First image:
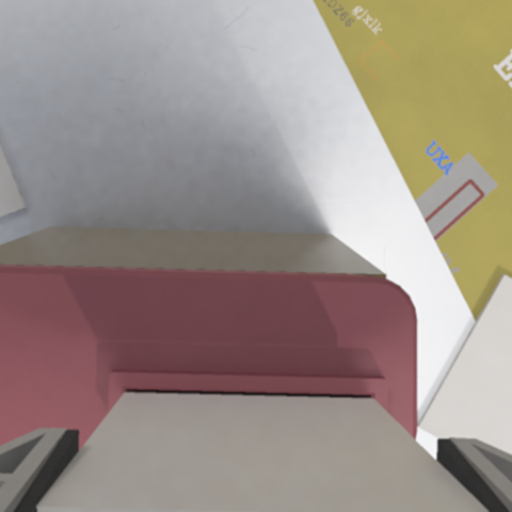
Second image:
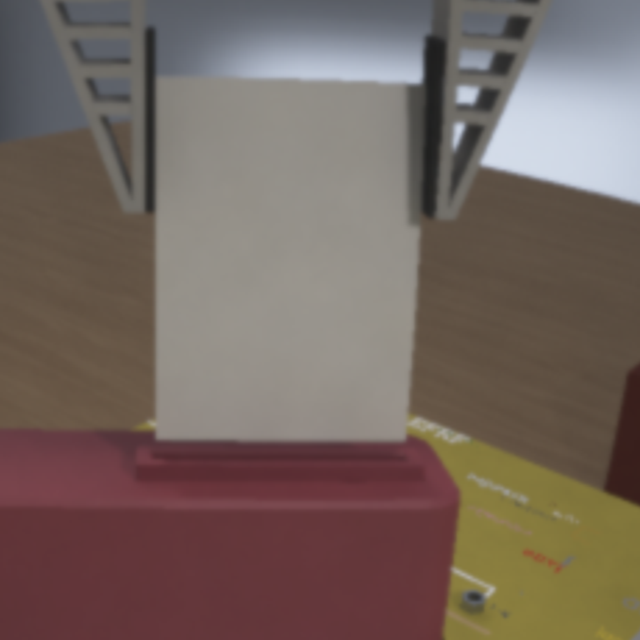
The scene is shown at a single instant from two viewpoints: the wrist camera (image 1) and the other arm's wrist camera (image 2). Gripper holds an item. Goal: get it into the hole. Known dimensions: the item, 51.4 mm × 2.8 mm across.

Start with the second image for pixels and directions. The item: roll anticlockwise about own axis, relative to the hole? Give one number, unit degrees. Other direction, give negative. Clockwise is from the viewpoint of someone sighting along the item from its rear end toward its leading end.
0

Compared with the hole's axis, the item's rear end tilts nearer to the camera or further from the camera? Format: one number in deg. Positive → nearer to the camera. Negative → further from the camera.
0

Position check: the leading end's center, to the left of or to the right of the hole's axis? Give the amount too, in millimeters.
0.0 mm

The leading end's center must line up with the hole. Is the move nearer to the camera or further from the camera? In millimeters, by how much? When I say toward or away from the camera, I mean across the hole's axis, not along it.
0.3 mm nearer

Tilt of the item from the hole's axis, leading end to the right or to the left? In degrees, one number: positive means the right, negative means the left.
0
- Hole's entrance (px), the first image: [248, 400]
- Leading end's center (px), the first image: [249, 402]
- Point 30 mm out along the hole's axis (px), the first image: [252, 433]
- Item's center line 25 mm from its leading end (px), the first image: [252, 429]
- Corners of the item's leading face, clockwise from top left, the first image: [124, 392], [373, 398], [373, 412], [123, 406]
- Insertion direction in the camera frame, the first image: [-0.01, 0.10, 0.99]
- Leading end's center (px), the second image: [281, 439]
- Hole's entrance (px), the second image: [280, 456]
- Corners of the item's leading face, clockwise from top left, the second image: [155, 435], [402, 437], [405, 442], [155, 440]
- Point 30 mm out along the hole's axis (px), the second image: [286, 313]
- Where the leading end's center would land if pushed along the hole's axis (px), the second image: [280, 455]
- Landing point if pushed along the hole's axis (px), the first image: [248, 399]
